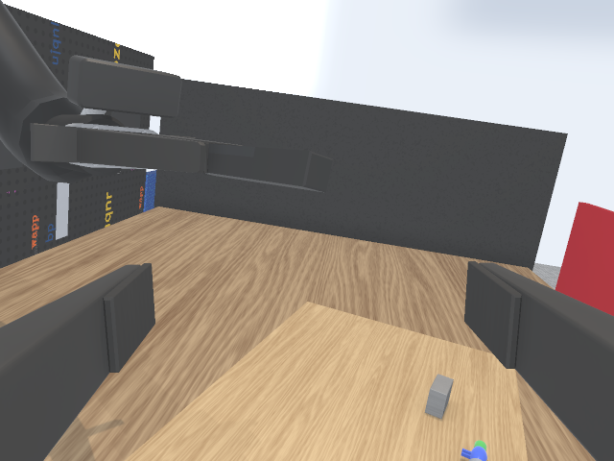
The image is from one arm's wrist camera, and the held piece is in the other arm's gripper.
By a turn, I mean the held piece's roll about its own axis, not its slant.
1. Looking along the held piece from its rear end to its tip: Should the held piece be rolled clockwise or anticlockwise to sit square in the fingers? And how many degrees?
10° clockwise

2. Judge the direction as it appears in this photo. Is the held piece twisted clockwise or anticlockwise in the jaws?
clockwise
